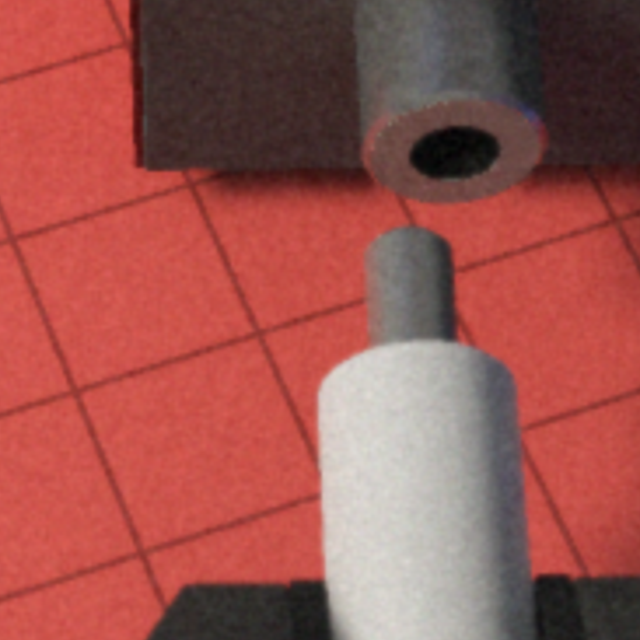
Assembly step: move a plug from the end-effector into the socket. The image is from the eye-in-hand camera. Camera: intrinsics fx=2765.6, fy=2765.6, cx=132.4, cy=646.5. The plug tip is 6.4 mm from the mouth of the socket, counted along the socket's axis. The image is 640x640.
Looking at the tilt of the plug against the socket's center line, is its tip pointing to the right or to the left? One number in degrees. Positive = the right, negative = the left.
0

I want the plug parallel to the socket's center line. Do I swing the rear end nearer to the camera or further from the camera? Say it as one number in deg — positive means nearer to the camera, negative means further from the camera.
0

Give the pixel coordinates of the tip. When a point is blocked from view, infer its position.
[407, 243]

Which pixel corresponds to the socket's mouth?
[454, 153]

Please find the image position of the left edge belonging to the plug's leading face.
[376, 246]

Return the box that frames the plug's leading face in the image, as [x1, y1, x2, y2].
[376, 225, 438, 261]

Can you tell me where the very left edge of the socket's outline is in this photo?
[408, 157]

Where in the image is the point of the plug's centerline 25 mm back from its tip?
[429, 601]

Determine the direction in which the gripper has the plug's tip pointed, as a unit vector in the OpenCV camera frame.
[-0.01, -0.89, 0.45]

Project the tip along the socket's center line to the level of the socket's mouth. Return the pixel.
[402, 159]

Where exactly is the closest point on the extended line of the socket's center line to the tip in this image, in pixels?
[460, 238]

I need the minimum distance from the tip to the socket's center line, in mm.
3.3 mm
